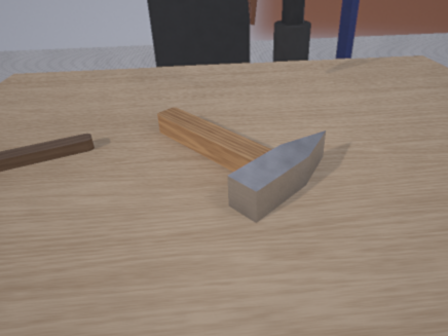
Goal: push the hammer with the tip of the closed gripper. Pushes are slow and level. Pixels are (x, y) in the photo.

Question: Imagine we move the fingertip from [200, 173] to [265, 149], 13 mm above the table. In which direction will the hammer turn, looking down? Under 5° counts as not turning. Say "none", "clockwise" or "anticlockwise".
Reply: clockwise

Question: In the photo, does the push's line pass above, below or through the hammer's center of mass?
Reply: Above it

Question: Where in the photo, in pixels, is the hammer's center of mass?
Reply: [273, 170]

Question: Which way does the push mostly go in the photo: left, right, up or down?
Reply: right
